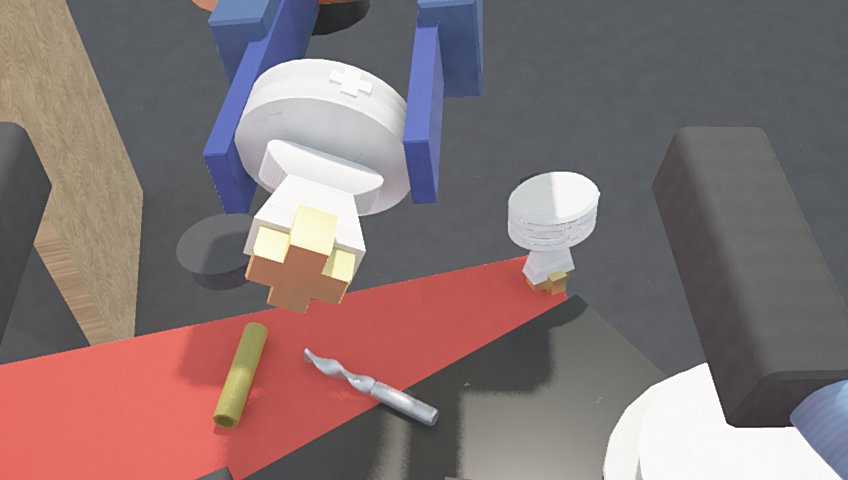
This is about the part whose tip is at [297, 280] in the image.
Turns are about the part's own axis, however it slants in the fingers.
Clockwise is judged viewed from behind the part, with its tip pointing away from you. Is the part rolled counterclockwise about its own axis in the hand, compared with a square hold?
yes
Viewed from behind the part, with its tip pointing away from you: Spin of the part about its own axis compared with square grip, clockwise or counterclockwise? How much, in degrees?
28° counterclockwise
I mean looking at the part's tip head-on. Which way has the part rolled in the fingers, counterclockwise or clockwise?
clockwise
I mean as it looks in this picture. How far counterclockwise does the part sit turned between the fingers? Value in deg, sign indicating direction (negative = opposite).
-28
